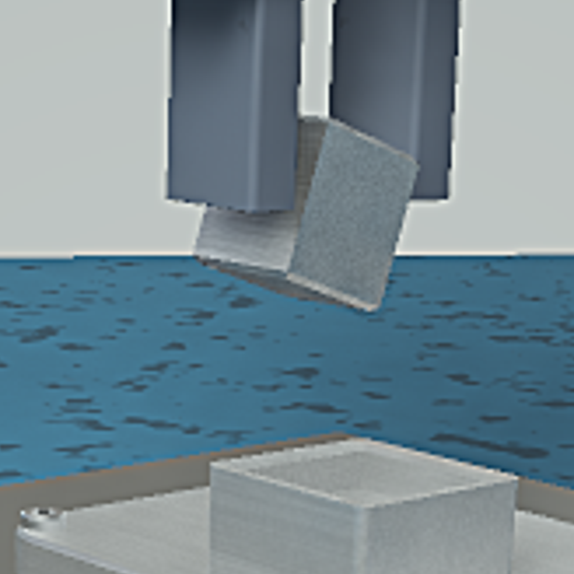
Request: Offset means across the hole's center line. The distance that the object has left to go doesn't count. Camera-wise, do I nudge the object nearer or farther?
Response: nearer
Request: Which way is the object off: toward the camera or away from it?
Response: Away from the camera, 10.3 mm.
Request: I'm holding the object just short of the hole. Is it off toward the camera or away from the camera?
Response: It's off away from the camera.
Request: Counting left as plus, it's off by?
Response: 11.2 mm
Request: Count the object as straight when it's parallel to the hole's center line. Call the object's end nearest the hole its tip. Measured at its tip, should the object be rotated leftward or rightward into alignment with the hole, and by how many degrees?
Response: Rightward, 13°
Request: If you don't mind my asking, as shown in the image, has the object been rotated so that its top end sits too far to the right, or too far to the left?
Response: Its top end sits 13° too far to the right.
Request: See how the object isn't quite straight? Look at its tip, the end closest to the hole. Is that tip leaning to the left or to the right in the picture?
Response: Left
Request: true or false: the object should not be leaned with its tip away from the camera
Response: false
